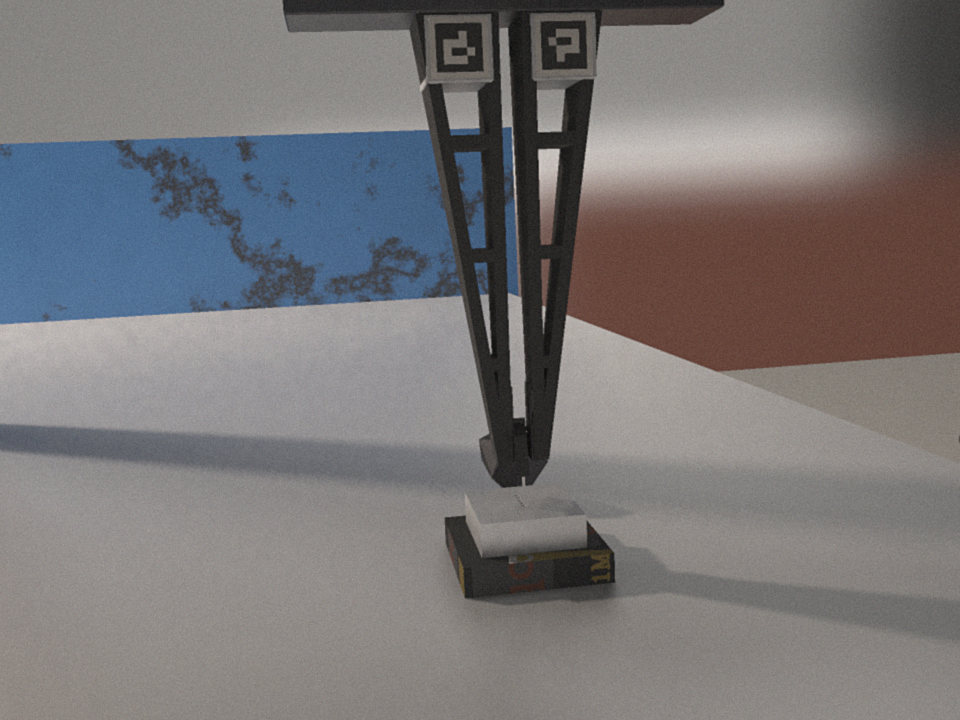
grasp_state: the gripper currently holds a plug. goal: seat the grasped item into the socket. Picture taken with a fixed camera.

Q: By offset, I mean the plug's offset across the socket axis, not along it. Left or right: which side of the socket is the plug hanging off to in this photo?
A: right

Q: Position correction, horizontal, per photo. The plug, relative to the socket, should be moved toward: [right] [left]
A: Left

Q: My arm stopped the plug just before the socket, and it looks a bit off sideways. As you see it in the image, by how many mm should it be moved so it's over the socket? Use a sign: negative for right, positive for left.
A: +1 mm

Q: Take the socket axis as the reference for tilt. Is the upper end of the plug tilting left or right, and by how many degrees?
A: Left, 2 degrees

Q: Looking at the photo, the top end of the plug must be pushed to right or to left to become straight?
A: right

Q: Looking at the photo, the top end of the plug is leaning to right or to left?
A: left

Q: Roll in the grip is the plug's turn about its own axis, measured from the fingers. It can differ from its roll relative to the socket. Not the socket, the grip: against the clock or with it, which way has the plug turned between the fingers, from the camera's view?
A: with

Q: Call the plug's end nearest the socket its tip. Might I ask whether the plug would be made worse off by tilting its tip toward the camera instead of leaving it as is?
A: No

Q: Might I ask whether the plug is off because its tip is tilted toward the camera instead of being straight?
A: No

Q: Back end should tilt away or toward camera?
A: away

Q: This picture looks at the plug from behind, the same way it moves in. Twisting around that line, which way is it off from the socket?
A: Clockwise.

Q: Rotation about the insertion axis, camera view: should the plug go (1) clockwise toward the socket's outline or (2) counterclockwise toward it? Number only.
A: 2

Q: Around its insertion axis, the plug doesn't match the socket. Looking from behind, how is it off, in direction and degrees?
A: Clockwise by 10°
